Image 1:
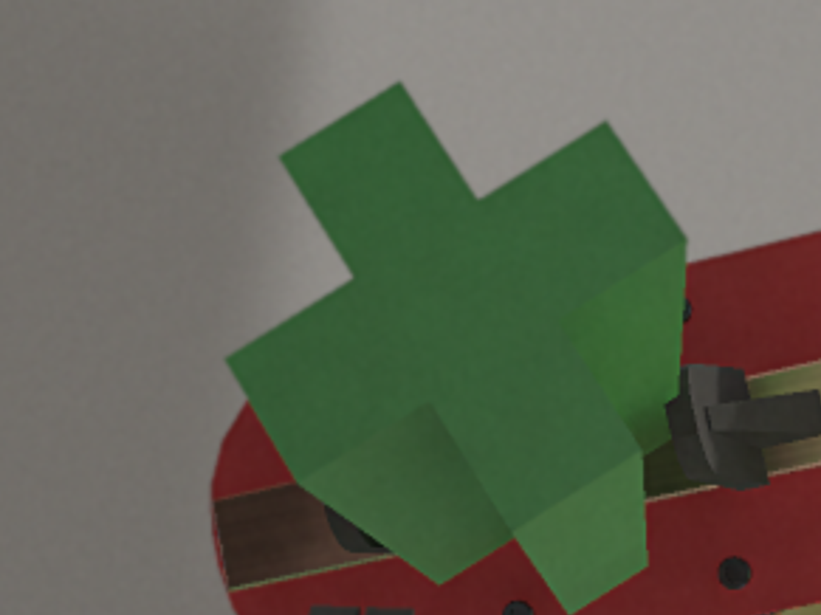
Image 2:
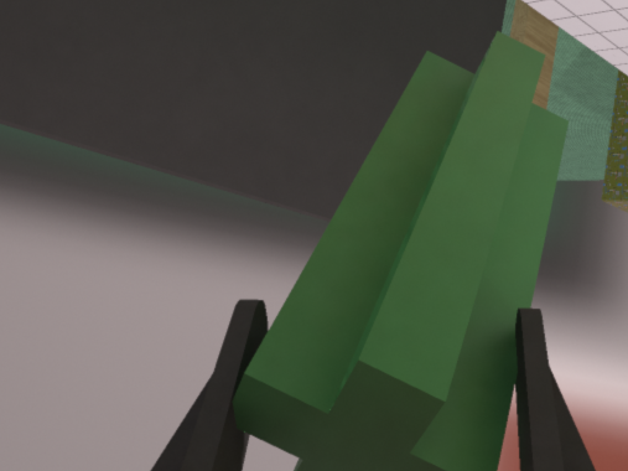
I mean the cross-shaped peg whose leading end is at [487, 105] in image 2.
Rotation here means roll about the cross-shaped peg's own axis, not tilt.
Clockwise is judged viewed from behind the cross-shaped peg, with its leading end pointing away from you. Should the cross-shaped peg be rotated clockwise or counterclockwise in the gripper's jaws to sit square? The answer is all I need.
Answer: counterclockwise
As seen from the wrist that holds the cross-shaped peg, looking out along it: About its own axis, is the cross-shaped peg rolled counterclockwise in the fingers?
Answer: no
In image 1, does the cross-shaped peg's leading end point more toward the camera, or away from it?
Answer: toward
